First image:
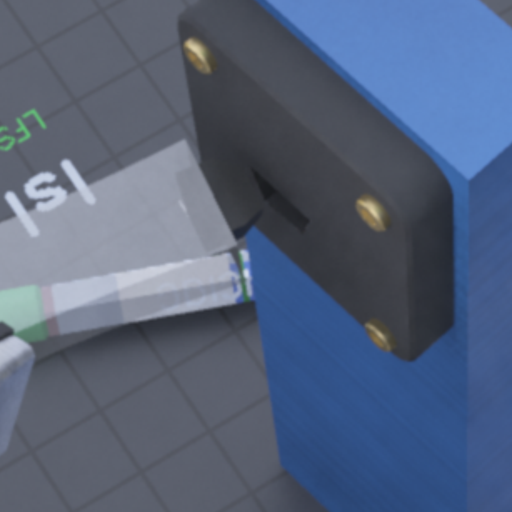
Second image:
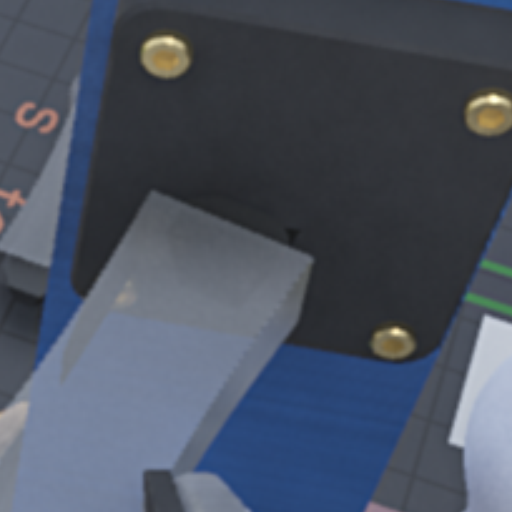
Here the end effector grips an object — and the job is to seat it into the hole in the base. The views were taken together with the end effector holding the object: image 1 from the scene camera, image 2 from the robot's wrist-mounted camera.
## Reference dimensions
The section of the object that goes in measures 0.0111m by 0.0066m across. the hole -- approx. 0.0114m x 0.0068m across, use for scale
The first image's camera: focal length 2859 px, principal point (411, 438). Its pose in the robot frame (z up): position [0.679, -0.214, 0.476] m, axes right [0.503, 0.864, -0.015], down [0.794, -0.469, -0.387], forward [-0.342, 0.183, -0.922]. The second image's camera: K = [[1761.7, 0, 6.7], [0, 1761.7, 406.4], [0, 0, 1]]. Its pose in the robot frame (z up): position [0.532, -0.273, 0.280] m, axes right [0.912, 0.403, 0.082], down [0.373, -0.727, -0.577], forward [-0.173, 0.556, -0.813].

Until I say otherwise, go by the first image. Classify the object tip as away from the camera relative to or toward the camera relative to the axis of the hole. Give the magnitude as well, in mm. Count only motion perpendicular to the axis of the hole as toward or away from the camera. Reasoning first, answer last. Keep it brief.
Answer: The first image: tip at (254, 194), hole at (281, 205)
The second image: tip at (248, 221), hole at (242, 243)
Let g be the gap along the axis, d the offset away from the first image's camera, and s the offset downward in the first image
s ≈ -3.4 mm
In the first image it looks 1.8 mm out along the axis: 0.96 g + 0.28 d = 1.8
In the second image it looks 0.3 mm across the axis (right is positive): -0.49 d + 0.87 s = 0.3
Solving: g = 3.8 mm, d = -6.6 mm
Answer: Toward, 6.6 mm
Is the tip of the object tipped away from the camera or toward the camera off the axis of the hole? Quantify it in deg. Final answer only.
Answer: Toward, 8°
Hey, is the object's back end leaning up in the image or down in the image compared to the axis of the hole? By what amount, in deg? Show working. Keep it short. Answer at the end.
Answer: Tip at (254, 194)
30 mm back along its center line: (39, 282)
If it were straight, that would be at (82, 342)
The difference has a component of 74.0 px up in the image
At about 7.88 px/mm, that's 74.0 / 7.88 = 9.4 mm
Its back end leans asin(9.4 / 30) = 18° that way, so its tip points down in the image
Answer: Up, 18°
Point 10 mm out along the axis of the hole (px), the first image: (226, 253)
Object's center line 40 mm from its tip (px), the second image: (62, 501)
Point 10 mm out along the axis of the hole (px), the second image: (233, 314)
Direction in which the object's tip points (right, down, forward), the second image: [0.49, -0.69, 0.53]
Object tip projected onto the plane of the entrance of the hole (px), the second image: (251, 194)
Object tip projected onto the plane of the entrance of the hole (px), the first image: (275, 176)
